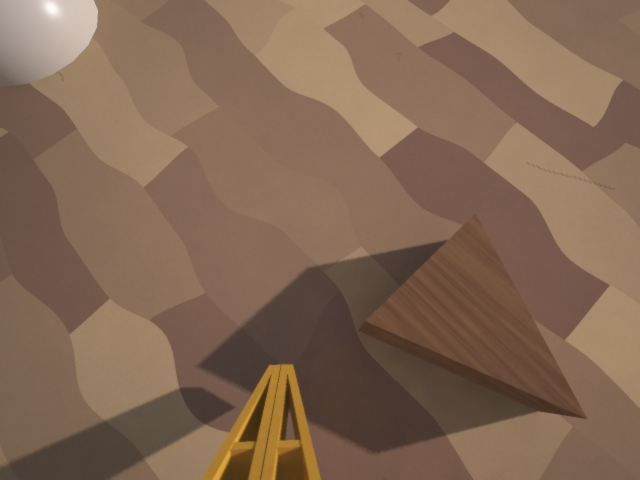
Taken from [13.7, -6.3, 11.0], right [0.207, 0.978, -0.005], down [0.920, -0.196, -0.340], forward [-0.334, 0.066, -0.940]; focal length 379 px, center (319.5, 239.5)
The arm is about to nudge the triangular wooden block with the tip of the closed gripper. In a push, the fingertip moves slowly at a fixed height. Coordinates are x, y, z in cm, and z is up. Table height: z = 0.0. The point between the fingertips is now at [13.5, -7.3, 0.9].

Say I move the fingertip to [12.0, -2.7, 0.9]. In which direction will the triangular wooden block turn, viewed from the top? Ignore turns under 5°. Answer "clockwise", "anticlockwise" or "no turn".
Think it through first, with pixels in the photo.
The push goes from [281, 379] to [438, 285].
In the photo, it goes mostly right.
The center of mass is at [458, 317].
The push's line passes above the center of mass.
Pushing right, above the center of mass, turns it clockwise.
Answer: clockwise
